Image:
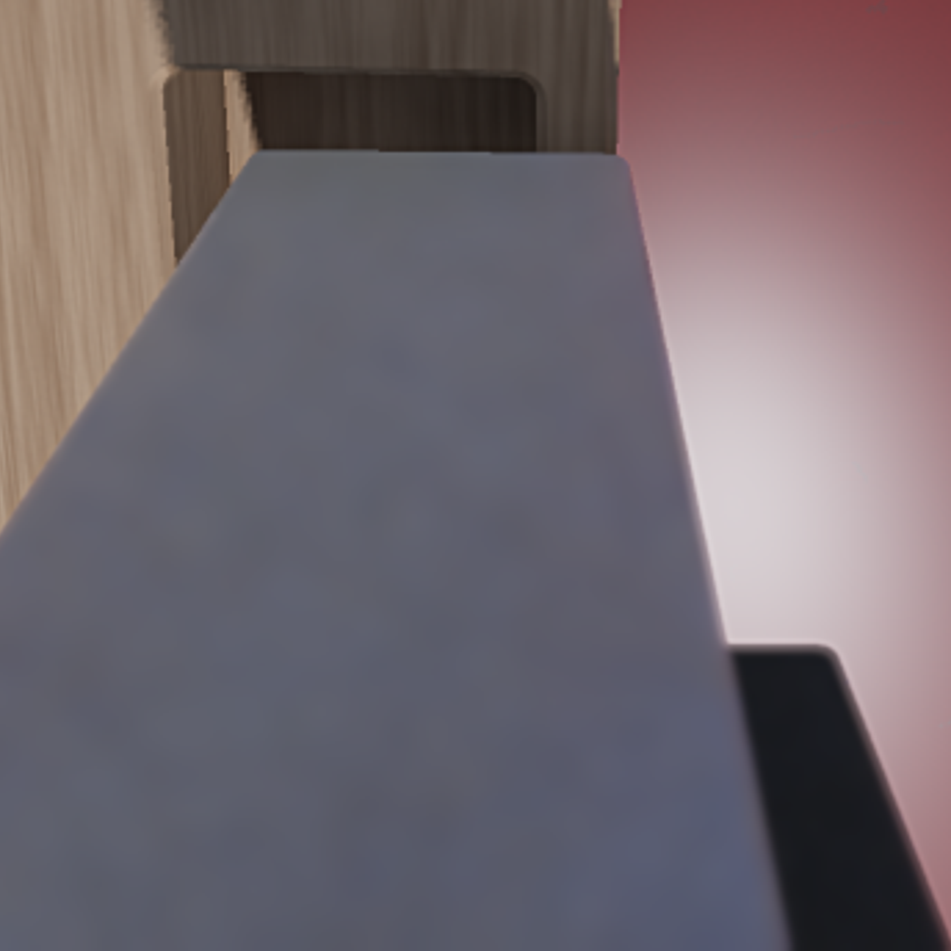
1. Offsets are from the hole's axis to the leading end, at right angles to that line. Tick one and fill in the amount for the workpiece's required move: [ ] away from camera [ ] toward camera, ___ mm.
Toward camera, 2.1 mm

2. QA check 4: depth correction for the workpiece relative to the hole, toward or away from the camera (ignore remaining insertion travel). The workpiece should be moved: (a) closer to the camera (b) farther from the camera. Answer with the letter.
a

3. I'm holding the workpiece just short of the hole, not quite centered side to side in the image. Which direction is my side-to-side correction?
Leftward.

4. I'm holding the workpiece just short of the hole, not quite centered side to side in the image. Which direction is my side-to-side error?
Rightward.

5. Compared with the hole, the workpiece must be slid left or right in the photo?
Left

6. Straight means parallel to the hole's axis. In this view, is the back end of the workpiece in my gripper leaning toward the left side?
No

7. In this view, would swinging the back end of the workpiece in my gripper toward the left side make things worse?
No

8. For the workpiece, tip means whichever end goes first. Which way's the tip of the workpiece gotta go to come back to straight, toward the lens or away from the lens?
Toward
